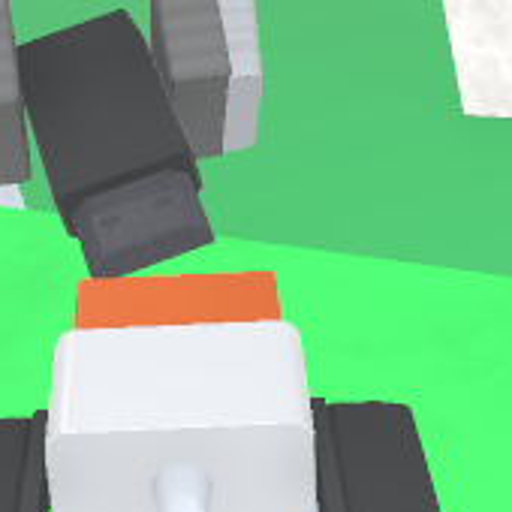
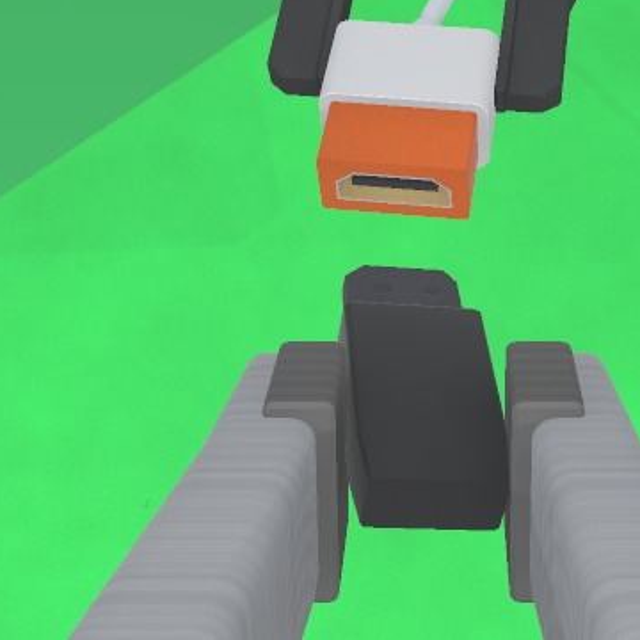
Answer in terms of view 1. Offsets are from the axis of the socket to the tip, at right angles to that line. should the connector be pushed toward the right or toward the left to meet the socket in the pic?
toward the right
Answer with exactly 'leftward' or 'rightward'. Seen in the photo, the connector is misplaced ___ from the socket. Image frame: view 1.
leftward
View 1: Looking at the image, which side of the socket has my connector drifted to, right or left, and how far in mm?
Left, 3 mm
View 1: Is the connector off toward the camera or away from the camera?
away from the camera
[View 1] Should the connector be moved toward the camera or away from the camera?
toward the camera
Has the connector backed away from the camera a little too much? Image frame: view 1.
Yes
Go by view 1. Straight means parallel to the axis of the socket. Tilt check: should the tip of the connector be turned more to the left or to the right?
left
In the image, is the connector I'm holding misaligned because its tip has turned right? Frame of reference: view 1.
Yes
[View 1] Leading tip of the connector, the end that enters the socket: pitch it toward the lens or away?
Toward the lens
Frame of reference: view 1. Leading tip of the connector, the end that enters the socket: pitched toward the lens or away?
Away
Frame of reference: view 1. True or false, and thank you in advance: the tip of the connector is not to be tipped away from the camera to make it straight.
True
